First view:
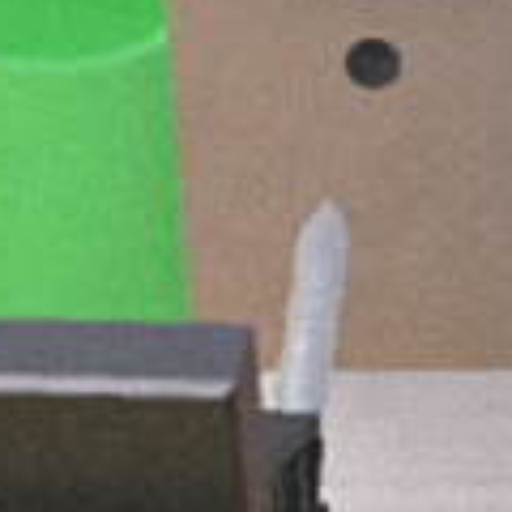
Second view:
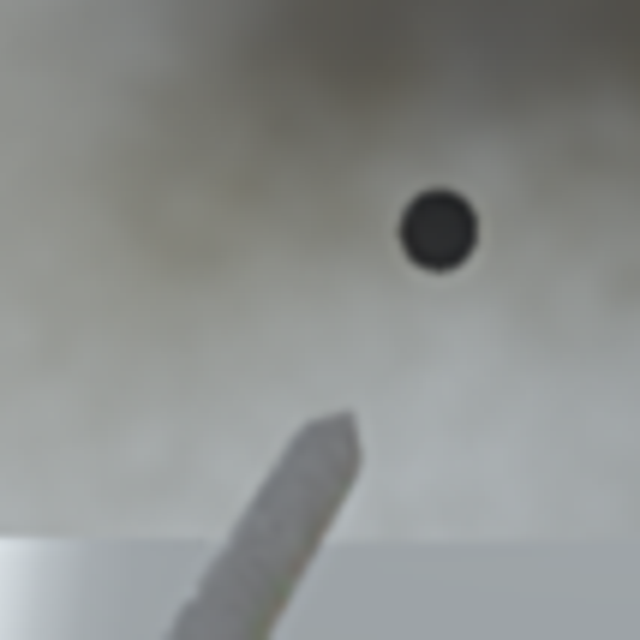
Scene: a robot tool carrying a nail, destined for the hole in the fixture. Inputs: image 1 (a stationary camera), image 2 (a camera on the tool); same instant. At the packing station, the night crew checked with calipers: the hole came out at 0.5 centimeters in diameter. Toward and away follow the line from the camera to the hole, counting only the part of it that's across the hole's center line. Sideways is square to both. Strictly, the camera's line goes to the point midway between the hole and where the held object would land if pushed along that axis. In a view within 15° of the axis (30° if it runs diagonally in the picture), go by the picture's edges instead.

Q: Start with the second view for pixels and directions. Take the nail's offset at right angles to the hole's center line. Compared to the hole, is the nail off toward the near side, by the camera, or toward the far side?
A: Toward the far side, 2 mm.
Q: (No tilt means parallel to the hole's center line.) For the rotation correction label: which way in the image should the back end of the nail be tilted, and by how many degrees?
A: Right, 2°
